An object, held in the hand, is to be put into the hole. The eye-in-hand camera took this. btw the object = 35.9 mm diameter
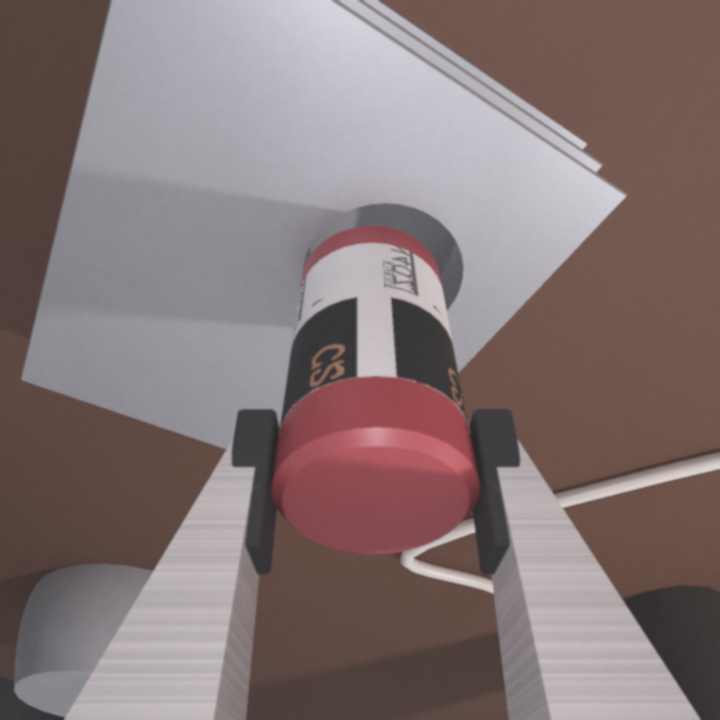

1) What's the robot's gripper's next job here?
Shift the object 3.4 mm right. Then push it straight in.
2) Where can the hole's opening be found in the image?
(383, 277)
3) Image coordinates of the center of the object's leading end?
(370, 284)
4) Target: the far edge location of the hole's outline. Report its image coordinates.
(384, 338)
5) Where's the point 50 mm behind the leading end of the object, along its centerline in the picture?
(373, 430)
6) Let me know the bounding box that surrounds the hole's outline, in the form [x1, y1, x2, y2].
[303, 203, 463, 338]
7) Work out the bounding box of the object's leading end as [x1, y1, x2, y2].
[309, 229, 431, 331]
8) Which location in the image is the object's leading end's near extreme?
(367, 229)
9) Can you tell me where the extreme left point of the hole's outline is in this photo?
(303, 281)
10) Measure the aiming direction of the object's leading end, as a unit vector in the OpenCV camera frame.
[0.00, -0.67, 0.75]
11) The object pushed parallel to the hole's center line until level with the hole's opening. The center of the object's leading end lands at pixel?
(370, 279)
